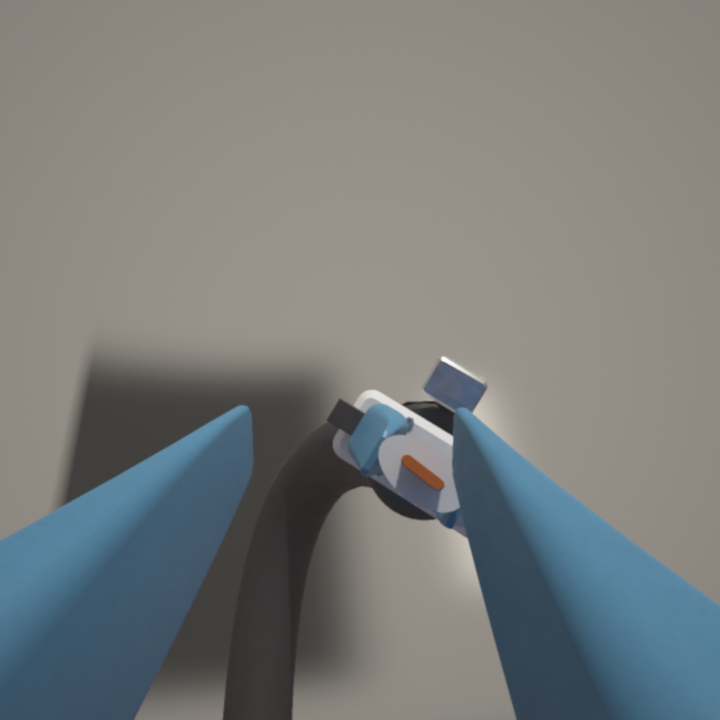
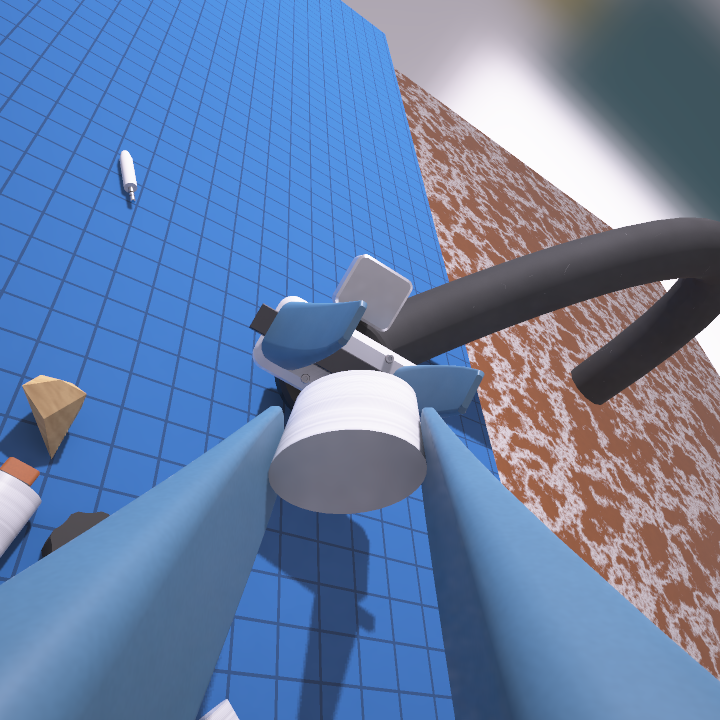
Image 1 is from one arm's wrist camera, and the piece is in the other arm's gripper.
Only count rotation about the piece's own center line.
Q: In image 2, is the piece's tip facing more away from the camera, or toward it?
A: away

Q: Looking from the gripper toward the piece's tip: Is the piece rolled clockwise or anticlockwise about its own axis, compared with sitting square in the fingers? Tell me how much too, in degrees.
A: anticlockwise, 5.8°
